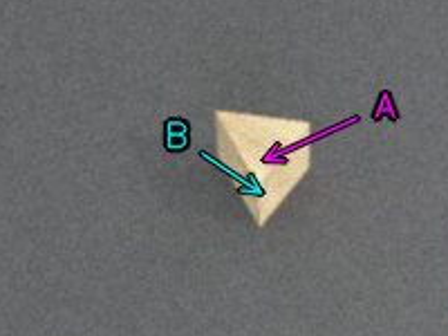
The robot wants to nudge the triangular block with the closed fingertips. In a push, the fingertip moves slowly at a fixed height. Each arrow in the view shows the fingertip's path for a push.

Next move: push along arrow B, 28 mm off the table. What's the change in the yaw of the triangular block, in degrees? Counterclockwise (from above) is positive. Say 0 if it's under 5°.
17

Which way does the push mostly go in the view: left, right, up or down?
right

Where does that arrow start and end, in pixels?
From [201, 153] to [260, 192]
